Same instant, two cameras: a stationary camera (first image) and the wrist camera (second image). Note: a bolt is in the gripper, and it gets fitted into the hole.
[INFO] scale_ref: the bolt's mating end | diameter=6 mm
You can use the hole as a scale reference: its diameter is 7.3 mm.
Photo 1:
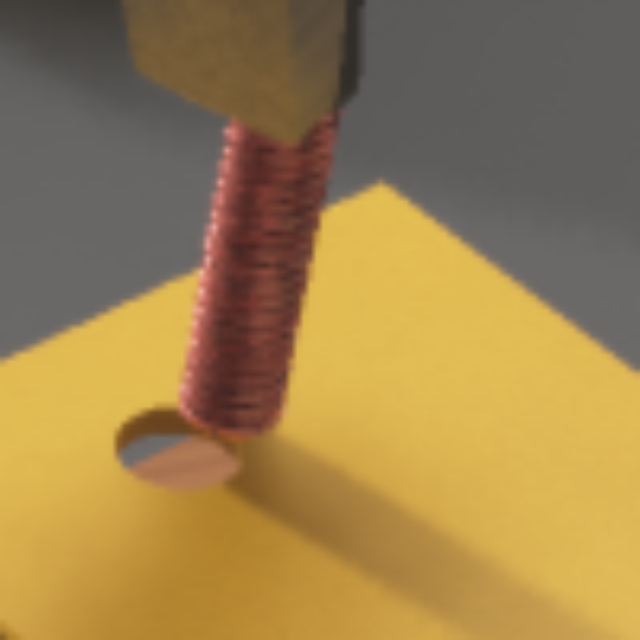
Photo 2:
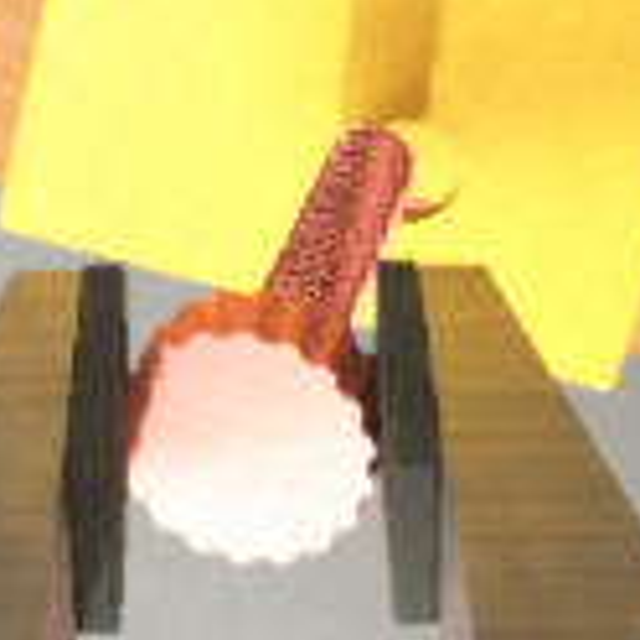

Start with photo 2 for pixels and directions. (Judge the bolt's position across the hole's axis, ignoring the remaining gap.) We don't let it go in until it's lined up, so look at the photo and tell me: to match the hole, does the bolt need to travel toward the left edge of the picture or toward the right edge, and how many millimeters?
Toward the right edge, 2.3 mm
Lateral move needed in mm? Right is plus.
2.3 mm
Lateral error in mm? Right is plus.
-2.3 mm
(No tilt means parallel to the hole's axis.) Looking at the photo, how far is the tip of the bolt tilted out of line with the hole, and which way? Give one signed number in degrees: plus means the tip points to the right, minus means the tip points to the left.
7°
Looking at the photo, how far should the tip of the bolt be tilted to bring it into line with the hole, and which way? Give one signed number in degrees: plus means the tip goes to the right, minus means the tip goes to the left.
-7°
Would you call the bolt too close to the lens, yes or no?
Yes
